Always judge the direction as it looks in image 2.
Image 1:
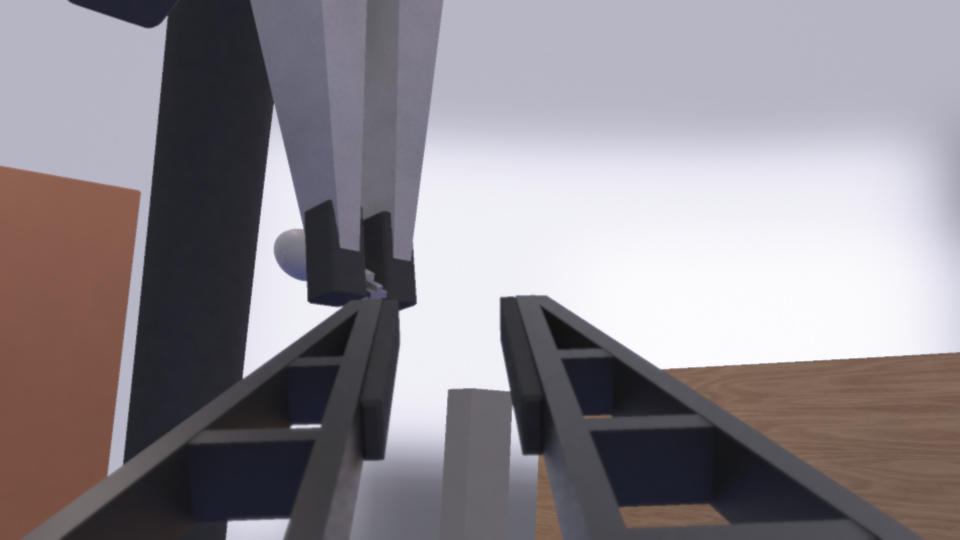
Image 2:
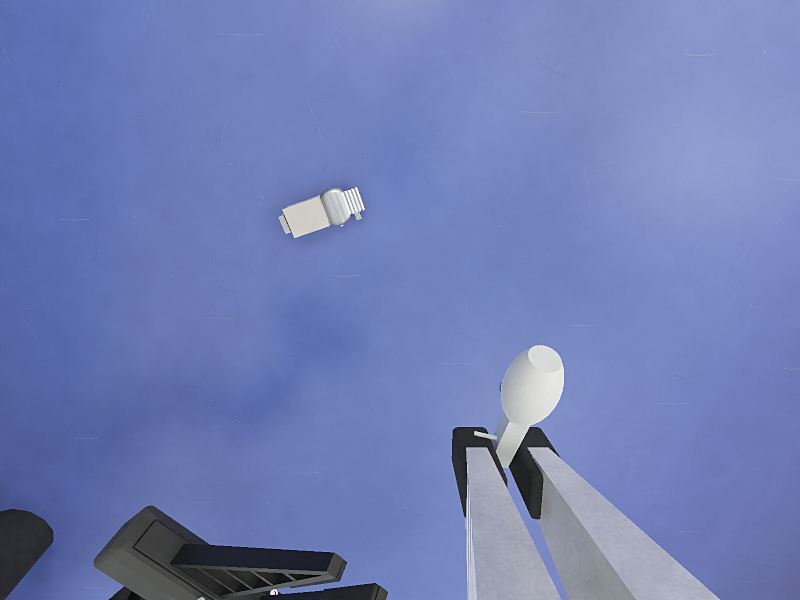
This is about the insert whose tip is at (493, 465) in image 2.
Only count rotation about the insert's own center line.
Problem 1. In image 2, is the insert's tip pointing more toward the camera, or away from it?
Away
